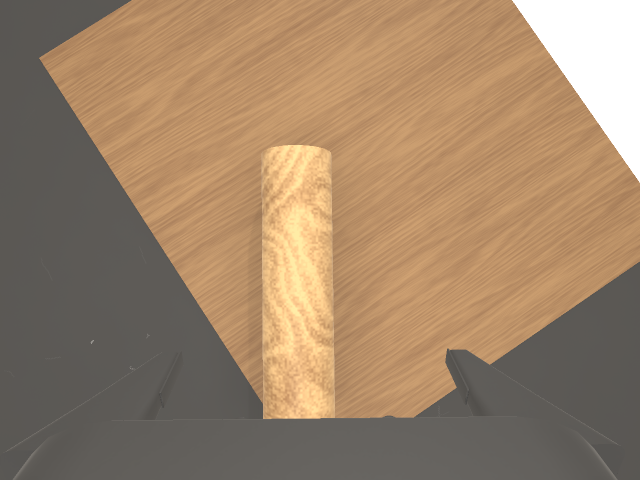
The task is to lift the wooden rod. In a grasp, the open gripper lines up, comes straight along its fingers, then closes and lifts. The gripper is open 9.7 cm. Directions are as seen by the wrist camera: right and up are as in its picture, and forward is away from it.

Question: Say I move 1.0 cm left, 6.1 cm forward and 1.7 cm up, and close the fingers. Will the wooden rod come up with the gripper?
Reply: No.

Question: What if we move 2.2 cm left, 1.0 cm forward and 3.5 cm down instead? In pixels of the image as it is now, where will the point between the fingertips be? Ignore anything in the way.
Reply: (258, 438)

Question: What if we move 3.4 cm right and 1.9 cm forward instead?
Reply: (398, 343)

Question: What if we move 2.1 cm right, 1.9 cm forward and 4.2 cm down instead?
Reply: (364, 444)

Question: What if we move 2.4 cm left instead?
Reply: (248, 356)

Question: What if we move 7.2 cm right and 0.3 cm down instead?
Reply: (511, 365)

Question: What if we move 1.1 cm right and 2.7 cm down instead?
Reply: (344, 428)

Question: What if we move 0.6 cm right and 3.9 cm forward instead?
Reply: (329, 332)
